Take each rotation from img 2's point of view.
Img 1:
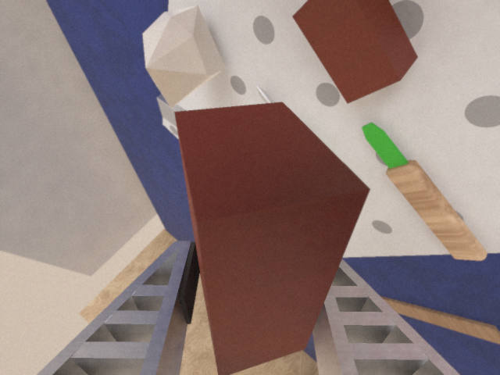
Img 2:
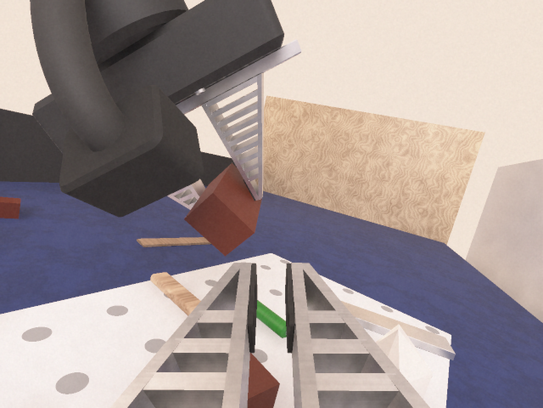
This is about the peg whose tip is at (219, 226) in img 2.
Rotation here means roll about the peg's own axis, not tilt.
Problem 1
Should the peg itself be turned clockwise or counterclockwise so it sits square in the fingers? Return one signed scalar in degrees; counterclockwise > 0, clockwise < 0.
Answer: -17
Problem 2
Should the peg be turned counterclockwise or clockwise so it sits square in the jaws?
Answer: Clockwise
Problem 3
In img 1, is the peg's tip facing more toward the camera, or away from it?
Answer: Toward
